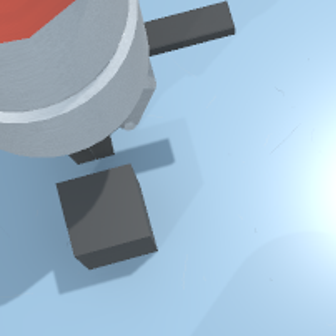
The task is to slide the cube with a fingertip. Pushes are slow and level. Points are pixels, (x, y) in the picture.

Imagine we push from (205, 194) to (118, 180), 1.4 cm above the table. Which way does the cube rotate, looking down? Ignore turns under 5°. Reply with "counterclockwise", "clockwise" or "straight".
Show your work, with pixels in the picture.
In the picture, it goes mostly left.
The center of mass is at (109, 218).
The push's line passes above the center of mass.
Pushing left, above the center of mass, turns it counterclockwise.
Answer: counterclockwise
